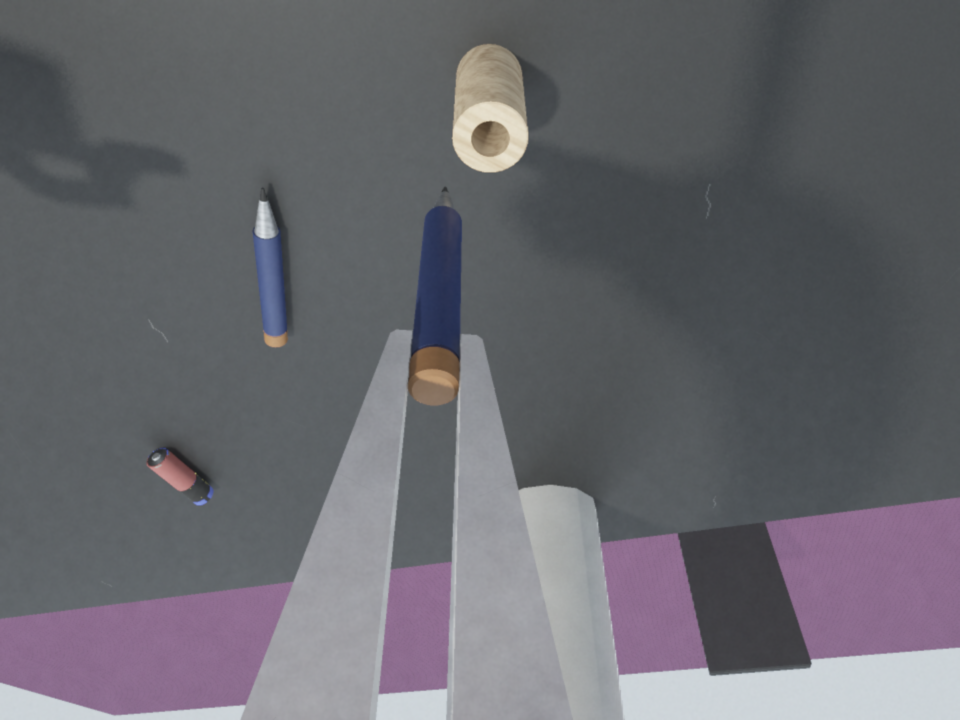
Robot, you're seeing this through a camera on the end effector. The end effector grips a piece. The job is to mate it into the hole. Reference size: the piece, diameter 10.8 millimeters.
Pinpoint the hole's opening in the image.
[490, 139]
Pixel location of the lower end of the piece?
[445, 188]
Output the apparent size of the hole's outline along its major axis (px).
39 px
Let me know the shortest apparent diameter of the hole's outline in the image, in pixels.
36 px
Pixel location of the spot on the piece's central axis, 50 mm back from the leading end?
[439, 283]
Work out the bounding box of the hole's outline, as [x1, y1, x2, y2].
[471, 120, 509, 156]
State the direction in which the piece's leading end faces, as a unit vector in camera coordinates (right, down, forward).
[-0.02, -0.69, 0.72]
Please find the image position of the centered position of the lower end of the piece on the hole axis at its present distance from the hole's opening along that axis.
[490, 146]
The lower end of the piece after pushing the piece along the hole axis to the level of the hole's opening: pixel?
[445, 180]
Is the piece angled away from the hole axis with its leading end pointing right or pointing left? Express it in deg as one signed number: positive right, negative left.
-1
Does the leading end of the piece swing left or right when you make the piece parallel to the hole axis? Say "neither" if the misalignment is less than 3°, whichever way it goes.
neither
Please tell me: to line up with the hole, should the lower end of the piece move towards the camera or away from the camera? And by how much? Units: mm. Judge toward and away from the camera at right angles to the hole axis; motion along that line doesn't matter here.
Towards, 15 mm
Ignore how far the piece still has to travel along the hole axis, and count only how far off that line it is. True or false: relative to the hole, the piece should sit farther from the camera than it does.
False
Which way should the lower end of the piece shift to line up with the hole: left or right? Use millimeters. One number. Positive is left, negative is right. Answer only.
-13
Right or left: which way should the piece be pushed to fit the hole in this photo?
It should be pushed to the right.
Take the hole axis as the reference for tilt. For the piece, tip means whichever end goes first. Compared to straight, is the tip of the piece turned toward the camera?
No
